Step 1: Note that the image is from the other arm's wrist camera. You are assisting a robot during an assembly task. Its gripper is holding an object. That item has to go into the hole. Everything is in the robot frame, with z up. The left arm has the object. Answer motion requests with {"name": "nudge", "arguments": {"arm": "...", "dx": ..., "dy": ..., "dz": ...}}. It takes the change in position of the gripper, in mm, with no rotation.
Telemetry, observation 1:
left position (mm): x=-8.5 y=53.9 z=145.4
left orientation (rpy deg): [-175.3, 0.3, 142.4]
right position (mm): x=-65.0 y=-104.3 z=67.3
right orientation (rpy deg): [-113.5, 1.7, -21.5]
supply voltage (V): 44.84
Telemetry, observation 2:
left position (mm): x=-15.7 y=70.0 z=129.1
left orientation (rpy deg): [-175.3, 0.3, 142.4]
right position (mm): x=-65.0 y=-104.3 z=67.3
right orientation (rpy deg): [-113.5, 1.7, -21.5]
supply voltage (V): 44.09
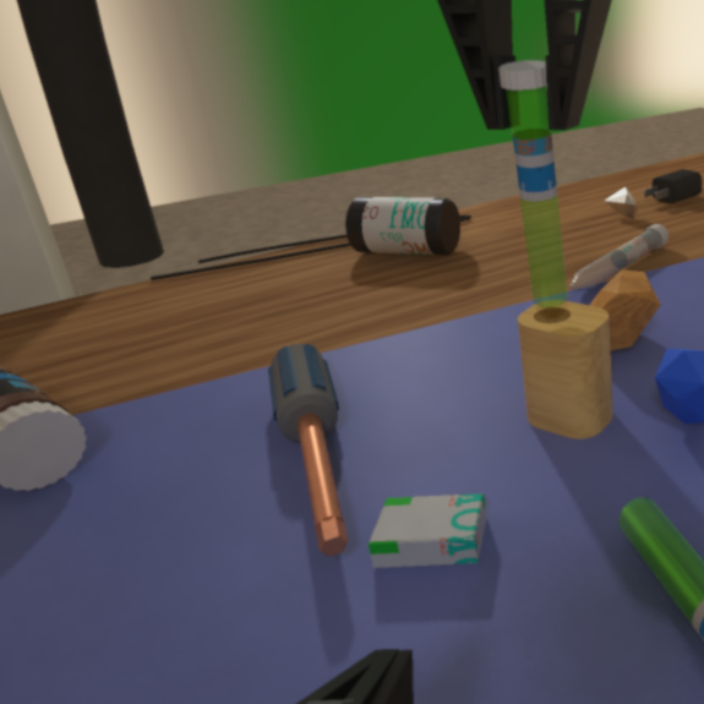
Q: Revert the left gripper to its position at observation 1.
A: {"name": "nudge", "arguments": {"arm": "left", "dx": 7.2, "dy": -16.1, "dz": 16.3}}

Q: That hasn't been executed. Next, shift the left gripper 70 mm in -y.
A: {"name": "nudge", "arguments": {"arm": "left", "dx": 0.0, "dy": -70.0, "dz": 0.0}}
